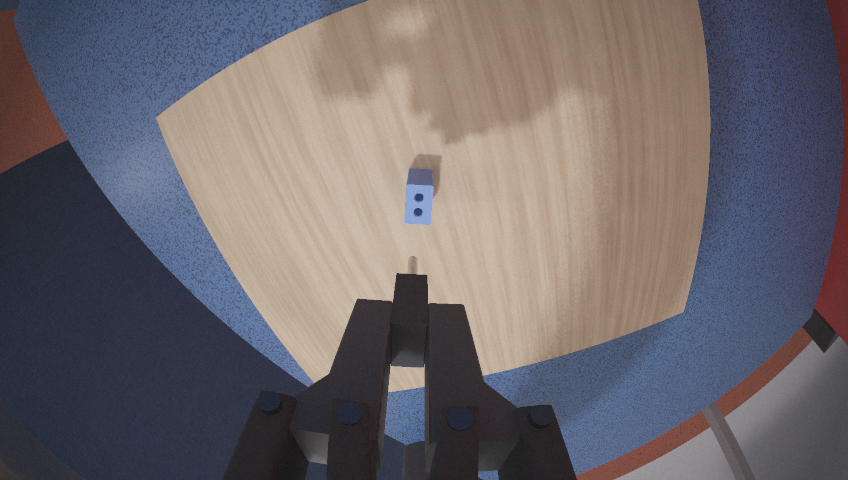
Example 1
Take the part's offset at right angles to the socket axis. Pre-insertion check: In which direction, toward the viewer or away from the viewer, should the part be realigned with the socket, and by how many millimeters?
Away from the viewer, 2.0 mm
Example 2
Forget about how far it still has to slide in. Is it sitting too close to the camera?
Yes
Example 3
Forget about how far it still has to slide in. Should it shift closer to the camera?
No
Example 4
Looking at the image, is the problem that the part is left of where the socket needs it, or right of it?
It's left of it.
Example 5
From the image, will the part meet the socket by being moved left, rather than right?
No
